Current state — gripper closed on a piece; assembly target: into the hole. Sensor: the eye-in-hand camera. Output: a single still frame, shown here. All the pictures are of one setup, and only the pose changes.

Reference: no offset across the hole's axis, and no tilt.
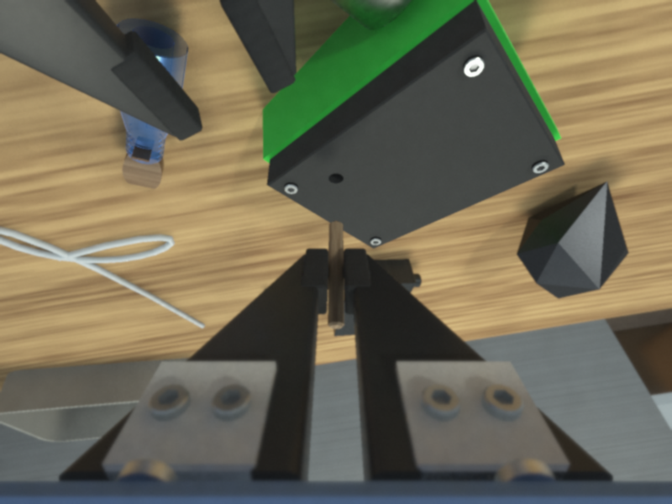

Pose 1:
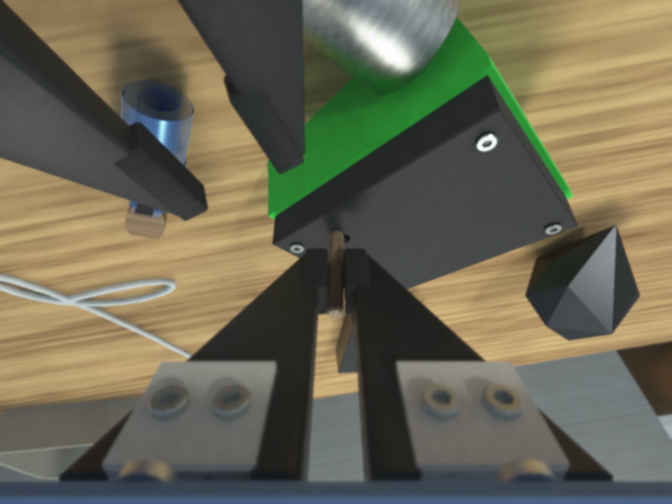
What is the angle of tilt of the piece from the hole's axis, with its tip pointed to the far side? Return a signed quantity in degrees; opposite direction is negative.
18
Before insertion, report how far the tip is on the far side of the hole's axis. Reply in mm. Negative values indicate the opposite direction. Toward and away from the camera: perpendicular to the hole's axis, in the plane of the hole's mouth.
-3
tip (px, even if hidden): [336, 235]
